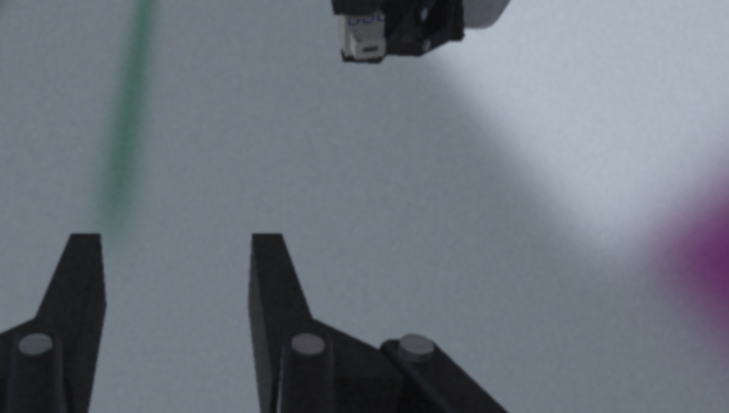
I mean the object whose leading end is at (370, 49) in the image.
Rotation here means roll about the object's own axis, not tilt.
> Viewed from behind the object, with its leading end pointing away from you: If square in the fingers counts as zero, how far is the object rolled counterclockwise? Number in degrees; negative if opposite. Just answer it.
10
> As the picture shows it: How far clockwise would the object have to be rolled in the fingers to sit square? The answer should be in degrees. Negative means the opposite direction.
-10
